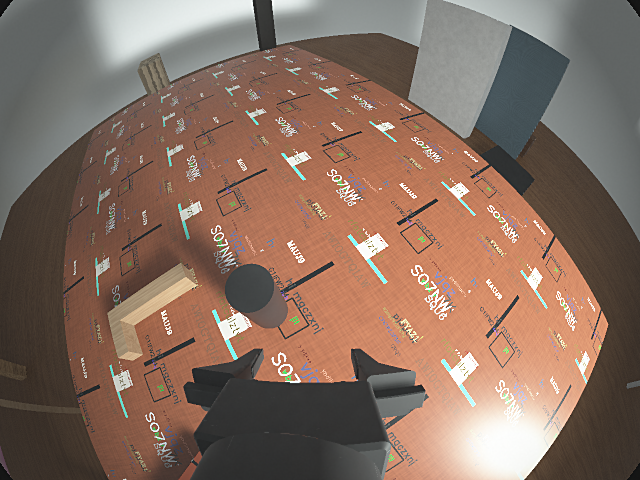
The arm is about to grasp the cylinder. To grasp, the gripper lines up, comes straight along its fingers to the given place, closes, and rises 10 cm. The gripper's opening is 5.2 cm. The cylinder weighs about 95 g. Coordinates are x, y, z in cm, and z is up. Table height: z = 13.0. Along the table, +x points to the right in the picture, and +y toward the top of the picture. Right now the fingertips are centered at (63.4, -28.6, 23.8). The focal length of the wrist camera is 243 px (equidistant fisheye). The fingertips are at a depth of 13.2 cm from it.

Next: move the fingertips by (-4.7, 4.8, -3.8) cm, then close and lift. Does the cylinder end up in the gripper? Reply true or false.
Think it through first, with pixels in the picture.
Open fingertips: (224, 293) and (284, 295)
Their height above the table: 7.0 cm
Way in: clear.
The fingers overlap it by 1.2 cm from their tips.
Width at the pads: 4.0 cm
Once gripped, the pads press on it head-on.
Weight: about 95 g
Center of mass: (260, 300)
The pads can hold that.
Answer: true

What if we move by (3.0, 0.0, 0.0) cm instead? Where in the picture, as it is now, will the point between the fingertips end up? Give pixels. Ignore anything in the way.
(358, 353)

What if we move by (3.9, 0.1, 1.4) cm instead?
(377, 350)
